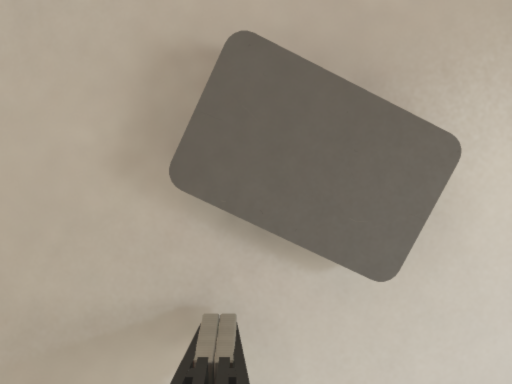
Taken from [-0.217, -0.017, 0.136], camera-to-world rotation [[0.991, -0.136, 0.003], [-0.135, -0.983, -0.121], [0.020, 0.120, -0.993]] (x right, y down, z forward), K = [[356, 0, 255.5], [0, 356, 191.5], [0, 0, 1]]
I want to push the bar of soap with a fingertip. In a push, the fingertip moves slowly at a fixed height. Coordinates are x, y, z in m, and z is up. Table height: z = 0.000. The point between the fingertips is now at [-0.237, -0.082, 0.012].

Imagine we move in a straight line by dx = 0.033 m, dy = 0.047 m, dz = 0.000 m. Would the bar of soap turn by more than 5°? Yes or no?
No

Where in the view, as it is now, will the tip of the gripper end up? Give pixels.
[293, 194]

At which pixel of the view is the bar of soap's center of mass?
[309, 160]

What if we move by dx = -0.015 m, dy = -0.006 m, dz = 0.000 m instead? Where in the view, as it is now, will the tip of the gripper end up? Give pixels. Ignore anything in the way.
[182, 354]
